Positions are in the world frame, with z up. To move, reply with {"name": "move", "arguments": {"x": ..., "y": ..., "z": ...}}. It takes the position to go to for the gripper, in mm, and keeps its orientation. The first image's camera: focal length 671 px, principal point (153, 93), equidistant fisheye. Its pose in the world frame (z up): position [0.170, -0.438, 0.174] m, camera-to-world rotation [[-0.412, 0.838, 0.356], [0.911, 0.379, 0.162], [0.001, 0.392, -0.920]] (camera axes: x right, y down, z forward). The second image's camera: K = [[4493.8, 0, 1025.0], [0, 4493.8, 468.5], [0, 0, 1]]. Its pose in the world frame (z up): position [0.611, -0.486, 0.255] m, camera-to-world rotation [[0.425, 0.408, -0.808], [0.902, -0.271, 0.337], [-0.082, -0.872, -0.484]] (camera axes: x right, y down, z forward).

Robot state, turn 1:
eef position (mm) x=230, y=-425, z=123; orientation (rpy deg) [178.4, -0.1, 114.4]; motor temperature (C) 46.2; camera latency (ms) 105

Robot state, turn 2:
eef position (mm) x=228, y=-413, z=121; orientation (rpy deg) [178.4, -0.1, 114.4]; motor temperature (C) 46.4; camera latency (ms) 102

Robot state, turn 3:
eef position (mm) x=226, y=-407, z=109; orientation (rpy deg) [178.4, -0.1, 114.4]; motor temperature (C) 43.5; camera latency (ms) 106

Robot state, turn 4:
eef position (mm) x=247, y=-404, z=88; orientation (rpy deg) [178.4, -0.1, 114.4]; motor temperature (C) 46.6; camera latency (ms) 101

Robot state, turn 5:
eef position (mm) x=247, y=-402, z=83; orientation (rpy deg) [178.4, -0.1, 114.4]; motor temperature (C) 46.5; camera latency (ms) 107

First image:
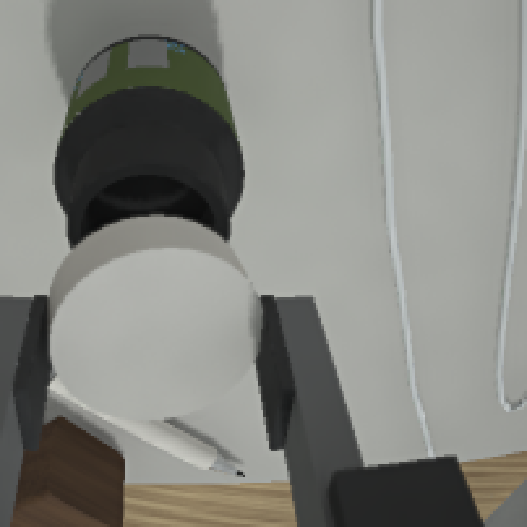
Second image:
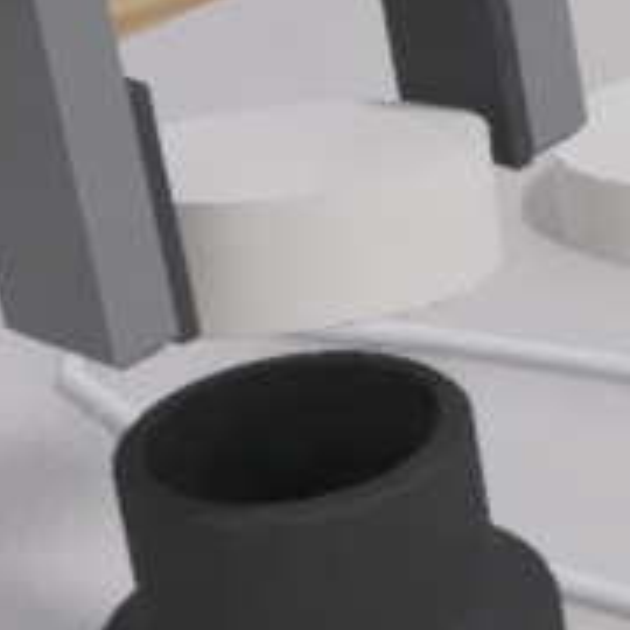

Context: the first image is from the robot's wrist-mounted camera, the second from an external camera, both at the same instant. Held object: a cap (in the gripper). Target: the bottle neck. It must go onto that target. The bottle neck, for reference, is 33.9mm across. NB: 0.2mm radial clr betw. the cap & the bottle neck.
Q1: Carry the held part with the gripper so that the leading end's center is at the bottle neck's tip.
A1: {"name": "move", "arguments": {"x": 243, "y": -404, "z": 66}}
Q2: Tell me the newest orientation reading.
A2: [178.4, -0.1, 114.4]
